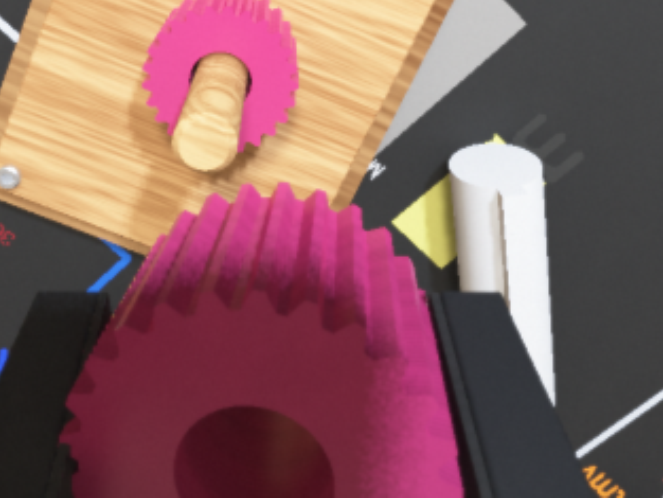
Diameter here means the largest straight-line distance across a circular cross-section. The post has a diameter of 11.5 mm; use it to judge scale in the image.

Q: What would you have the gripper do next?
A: Tilt the held workpiece's tail end 7° to the right and 5° further from the camera, pivoting on its leading end. Shift the held workpiece 0.0134 m to the left and 0.0019 m nearer to the camera. Then slide it straight on.

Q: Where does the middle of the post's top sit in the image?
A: [203, 147]

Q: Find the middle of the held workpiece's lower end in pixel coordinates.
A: [279, 322]

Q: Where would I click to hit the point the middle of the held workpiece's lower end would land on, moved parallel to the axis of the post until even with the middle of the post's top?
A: [279, 166]

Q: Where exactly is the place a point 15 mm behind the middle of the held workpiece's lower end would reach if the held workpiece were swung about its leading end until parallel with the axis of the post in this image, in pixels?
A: [278, 440]
